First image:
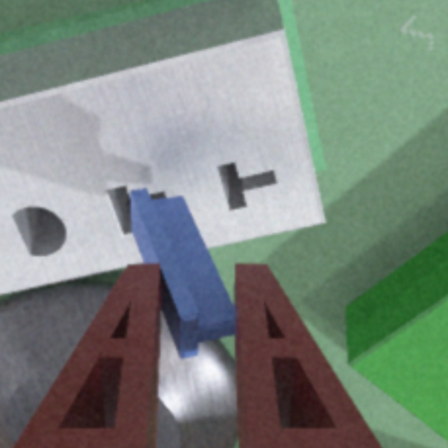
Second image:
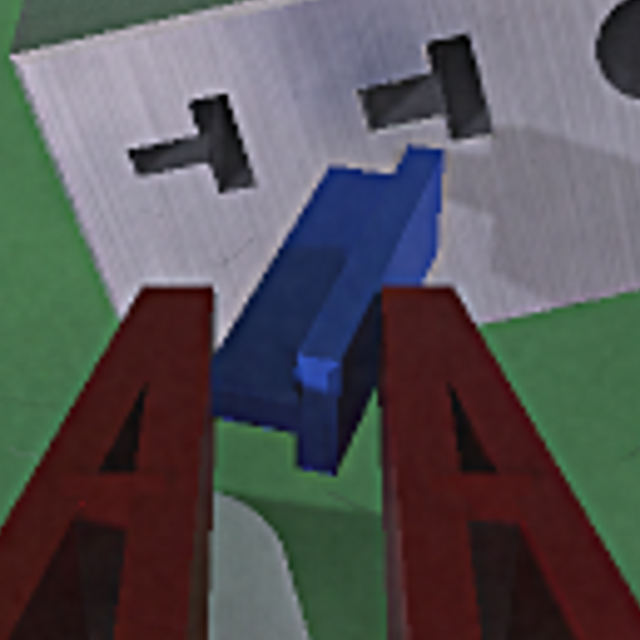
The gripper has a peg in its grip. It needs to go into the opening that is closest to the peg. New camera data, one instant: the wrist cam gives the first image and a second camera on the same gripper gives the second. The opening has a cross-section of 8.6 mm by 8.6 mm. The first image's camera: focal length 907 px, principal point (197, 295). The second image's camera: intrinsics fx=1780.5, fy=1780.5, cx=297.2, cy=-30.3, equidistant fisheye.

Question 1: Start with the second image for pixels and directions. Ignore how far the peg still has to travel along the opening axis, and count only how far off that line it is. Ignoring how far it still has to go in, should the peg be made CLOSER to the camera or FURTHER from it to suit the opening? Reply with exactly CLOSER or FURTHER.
CLOSER
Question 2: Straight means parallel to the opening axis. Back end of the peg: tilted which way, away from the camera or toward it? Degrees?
Toward the camera, 9°
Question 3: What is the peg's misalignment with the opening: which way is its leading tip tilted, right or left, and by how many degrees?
Right, 16 degrees
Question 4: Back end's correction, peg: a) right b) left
a
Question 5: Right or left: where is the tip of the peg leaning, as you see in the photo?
right
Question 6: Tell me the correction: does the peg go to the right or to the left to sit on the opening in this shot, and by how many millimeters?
To the right, 3.0 millimeters
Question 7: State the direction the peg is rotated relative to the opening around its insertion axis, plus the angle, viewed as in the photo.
clockwise, 15°
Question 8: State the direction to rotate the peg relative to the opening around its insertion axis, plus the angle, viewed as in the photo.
counterclockwise, 15°
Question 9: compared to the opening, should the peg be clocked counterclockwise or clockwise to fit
counterclockwise
